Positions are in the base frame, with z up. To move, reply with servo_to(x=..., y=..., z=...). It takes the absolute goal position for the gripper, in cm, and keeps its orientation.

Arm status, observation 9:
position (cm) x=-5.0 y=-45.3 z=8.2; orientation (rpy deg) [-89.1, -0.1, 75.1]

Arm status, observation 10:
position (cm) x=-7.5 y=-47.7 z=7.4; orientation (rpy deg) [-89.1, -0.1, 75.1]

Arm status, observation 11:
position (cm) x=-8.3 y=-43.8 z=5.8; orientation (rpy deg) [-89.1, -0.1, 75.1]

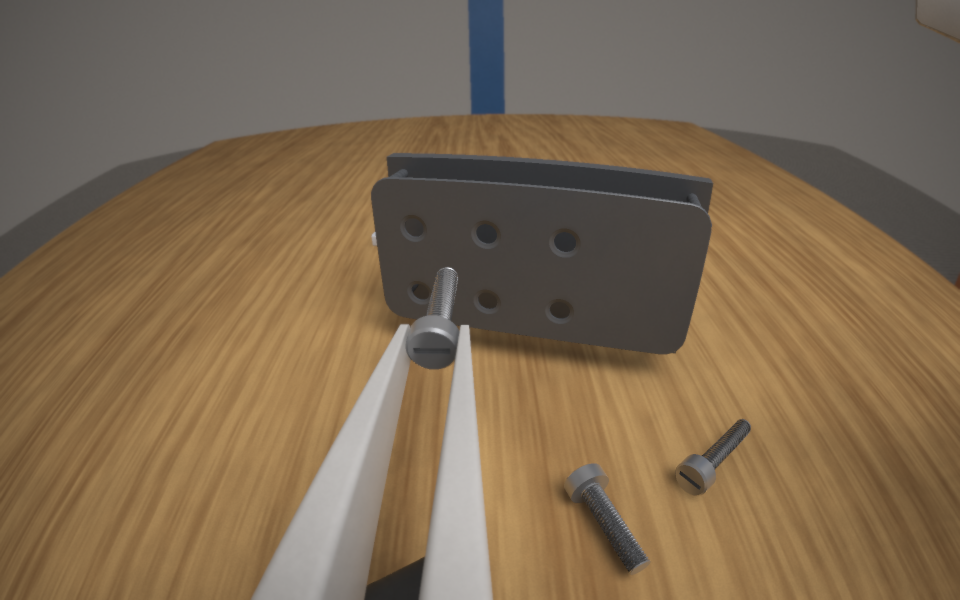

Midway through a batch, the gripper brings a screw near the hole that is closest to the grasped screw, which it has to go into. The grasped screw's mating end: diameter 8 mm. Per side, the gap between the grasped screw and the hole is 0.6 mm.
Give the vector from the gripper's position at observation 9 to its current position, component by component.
x=-3.3 y=1.5 z=-2.4
